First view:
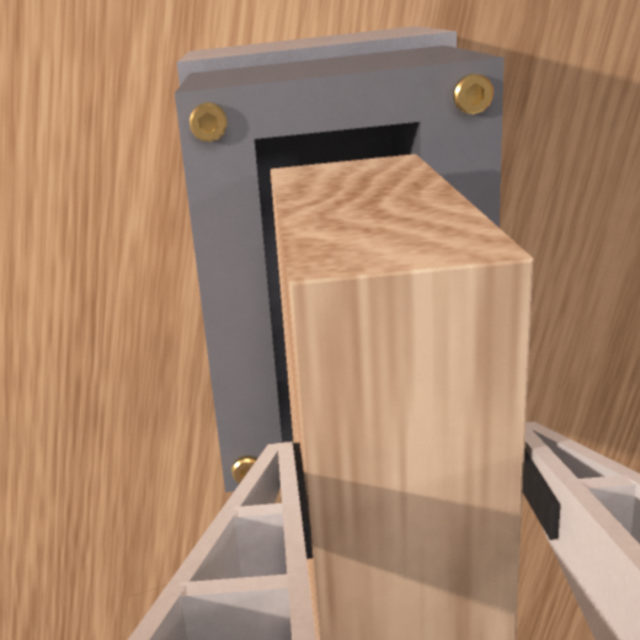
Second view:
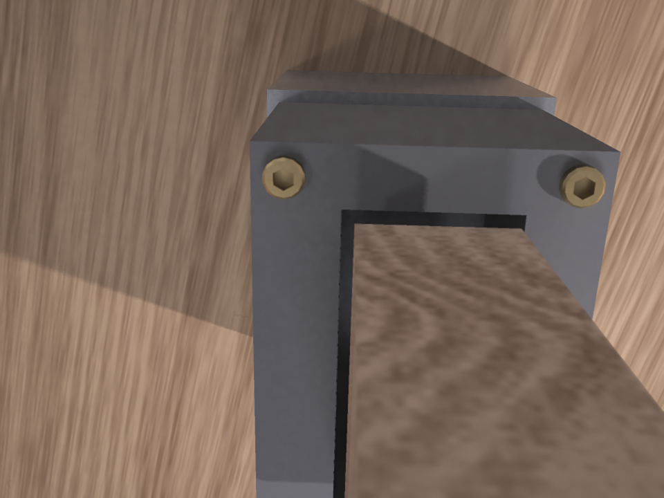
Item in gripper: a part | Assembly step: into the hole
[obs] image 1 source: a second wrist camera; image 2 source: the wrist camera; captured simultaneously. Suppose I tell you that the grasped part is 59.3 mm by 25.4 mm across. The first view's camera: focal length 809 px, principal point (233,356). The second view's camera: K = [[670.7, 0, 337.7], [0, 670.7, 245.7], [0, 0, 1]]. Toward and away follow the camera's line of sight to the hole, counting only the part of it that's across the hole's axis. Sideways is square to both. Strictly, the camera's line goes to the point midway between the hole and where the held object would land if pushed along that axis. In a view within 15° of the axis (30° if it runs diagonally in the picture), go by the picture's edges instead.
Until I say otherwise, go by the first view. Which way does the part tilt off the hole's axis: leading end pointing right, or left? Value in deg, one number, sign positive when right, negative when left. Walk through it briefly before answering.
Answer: Leading end at (350,318)
50 mm back along its center line: (395,453)
If it were straight, that would be at (396,452)
The difference has a component of 0.6 px left
At about 7.58 px/mm, that's 0.6 / 7.58 = 0.1 mm
Its tail end leans asin(0.1 / 50) = 0° that way
Final answer: 0
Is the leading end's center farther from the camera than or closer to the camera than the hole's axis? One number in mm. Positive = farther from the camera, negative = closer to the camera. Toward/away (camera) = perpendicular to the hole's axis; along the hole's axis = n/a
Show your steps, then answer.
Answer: The first view: leading end at (350,318), hole at (345,296)
The second view: leading end at (424,394), hole at (420,384)
Let g be the gap along the axis, d the offset away from the first view's camera, and s the offset to the right in the first view
s ≈ -0.4 mm
In the first view it looks 4.3 mm out along the axis: 0.35 g + 0.94 d = 4.3
In the second view it looks 1.7 mm out along the axis: 0.53 g - 0.85 d + 0.03 s = 1.7
Solving: g = 6.6 mm, d = 2.1 mm
Final answer: 2.1
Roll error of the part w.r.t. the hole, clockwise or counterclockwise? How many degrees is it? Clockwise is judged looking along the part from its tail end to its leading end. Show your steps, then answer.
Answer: Across its leading end, its midline runs from (283,324) to (417,312)
Matched to the hole, that would run from (283,324) to (417,312)
So it's rolled about 0°
Final answer: 0°
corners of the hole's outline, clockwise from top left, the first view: (254,138), (420,121), (423,432), (282,444)
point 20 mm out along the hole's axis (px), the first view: (358,334)
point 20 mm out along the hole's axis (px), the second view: (433,455)
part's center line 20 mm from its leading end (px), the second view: (439,472)
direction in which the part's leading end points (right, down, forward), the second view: [0.02, -0.33, 0.94]
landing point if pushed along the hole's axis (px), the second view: (420,373)
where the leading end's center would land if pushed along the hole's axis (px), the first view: (346,306)
